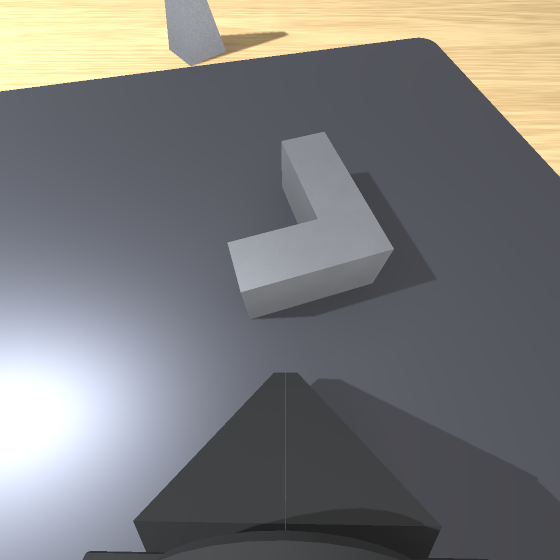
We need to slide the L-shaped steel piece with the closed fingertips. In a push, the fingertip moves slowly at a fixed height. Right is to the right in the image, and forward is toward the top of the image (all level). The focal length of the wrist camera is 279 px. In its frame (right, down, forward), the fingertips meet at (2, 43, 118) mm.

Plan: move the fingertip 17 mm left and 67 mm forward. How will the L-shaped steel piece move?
It slides, and turns clockwise by about 30° (seen from above).
